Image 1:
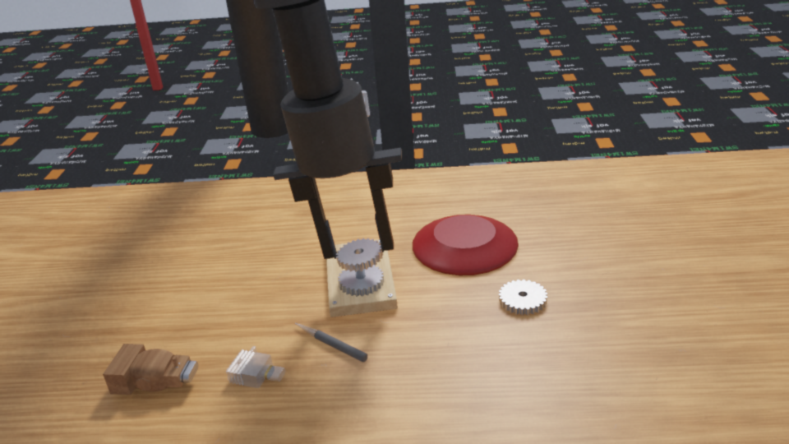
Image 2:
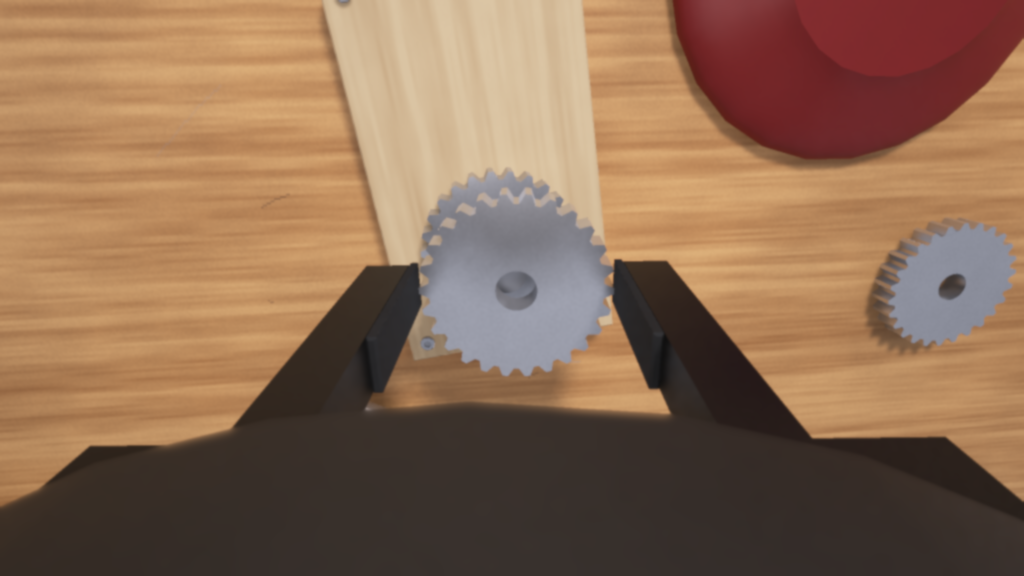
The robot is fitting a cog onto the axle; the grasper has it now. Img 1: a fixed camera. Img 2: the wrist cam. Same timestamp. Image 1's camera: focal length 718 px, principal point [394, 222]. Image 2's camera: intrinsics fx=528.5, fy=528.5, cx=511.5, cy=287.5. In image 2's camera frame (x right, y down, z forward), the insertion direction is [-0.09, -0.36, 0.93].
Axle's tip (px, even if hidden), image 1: [358, 260]
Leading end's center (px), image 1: [360, 257]
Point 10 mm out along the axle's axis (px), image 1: [357, 251]
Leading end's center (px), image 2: [516, 279]
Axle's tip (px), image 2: [507, 275]
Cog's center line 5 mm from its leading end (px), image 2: [516, 287]
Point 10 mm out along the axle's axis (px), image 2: [511, 290]
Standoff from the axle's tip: 2.4 mm
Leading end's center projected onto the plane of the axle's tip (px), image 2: [515, 275]
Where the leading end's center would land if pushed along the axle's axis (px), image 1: [360, 260]

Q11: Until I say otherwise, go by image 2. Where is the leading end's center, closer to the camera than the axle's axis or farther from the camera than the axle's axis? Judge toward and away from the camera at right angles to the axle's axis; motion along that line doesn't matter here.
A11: Farther

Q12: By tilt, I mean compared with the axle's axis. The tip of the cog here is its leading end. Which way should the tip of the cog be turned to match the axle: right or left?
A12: Left
